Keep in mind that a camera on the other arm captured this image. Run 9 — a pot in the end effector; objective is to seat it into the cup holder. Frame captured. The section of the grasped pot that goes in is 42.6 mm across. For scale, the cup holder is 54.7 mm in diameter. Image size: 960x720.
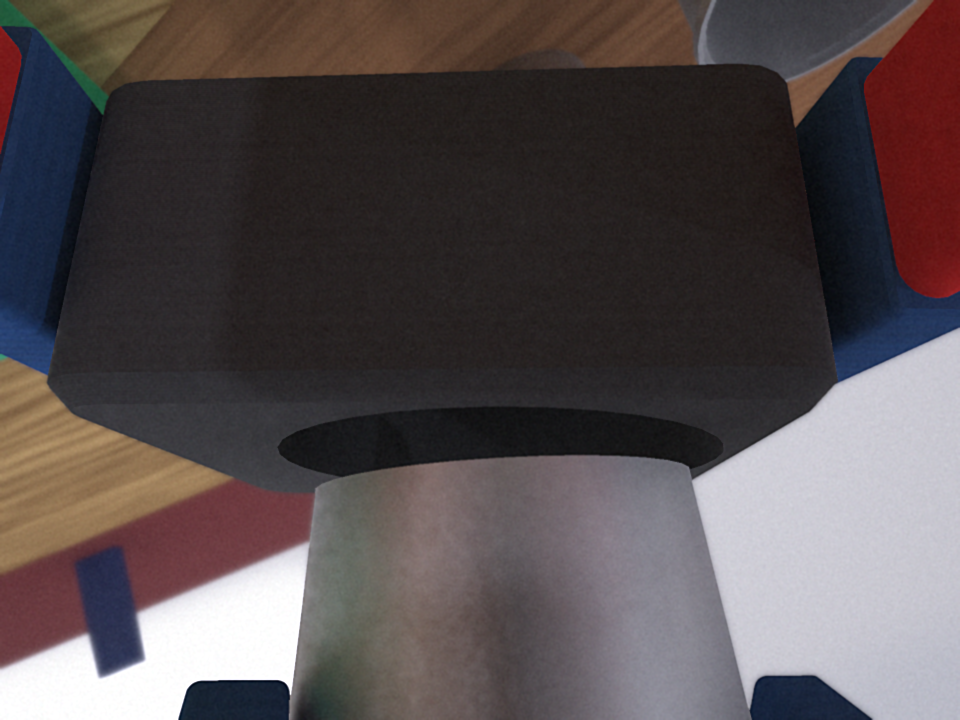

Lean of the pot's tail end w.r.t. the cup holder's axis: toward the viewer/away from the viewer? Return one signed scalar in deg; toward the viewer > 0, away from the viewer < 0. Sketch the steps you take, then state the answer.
If it were straight, the pot would be seen about 82° from end-on
It's seen about 84° from end-on
Its tail end leans 84 - 82 = 2° away from the viewer, so its leading end points toward the viewer
So: -2

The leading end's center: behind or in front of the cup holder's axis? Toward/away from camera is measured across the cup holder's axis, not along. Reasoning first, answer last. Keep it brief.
Leading end at (501, 485), cup holder at (499, 460)
Gap along the axis ≈ 4.1 mm
Pushed straight in, it lands at (501, 450)
Its miss has a component of 9.5 px toward the viewer
Scale that way ≈ 1.48 px/mm
Offset = 9.5 / 1.48 = 6.4 mm
So: in front
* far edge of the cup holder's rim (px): (499, 489)
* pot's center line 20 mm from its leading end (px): (512, 670)
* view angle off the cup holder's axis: 80°
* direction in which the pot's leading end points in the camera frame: [-0.05, -0.96, 0.29]
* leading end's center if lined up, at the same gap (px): (499, 492)
